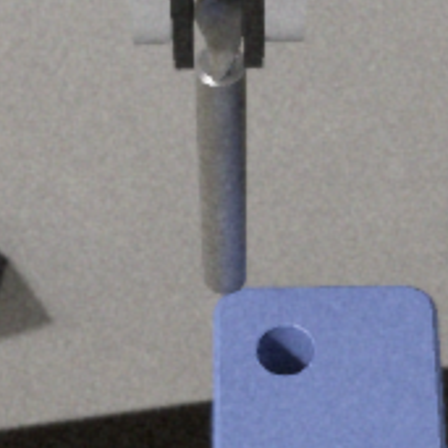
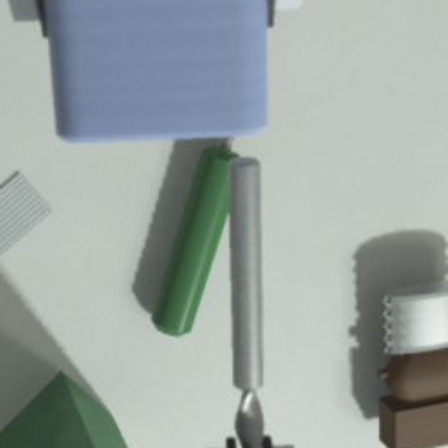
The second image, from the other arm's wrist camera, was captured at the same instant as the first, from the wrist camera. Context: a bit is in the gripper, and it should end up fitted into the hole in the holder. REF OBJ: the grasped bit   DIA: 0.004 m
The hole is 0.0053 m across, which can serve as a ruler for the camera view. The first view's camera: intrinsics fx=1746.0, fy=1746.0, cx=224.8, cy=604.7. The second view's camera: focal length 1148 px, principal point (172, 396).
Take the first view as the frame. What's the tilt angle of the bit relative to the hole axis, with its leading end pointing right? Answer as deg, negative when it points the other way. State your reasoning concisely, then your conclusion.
Leading end at (224, 278)
30 mm back along its center line: (219, 55)
If it were straight, that would be at (219, 55)
The difference has a component of 0.0 px right
At about 13.49 px/mm, that's 0.0 / 13.49 = 0.0 mm
Its rear end leans asin(0.0 / 30) = 0° that way
Answer: 0

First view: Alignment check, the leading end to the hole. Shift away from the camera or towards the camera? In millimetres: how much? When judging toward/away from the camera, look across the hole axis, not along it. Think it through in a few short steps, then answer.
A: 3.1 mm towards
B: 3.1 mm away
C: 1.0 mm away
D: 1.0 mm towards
The first view: leading end at (224, 278), hole at (285, 349)
The second view: leading end at (243, 159), hole at (195, 104)
Let g be the gap along the axis, d the offset away from the first view's camera, and s the offset to the right in the first view
s ≈ -5.6 mm
In the first view it looks 6.2 mm out along the axis: 0.51 g + 0.86 d + 0.03 s = 6.2
In the second view it looks 6.6 mm out along the axis: 0.99 g - 0.16 d + 0.01 s = 6.6
Solving: g = 7.2 mm, d = 3.1 mm
Answer: A

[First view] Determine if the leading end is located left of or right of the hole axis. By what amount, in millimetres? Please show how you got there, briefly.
Leading end at (224, 278), hole at (285, 349)
Gap along the axis ≈ 7.2 mm
Pushed straight in, it lands at (225, 320)
Its miss has a component of 60.0 px left
Scale that way ≈ 10.7 px/mm
Offset = 60.0 / 10.7 = 5.6 mm
Answer: left, 5.6 mm
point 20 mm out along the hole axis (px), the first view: (290, 225)
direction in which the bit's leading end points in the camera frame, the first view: [0.01, 0.38, 0.93]
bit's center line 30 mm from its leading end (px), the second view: (248, 391)
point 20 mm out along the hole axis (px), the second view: (201, 272)
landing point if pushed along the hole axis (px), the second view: (242, 97)
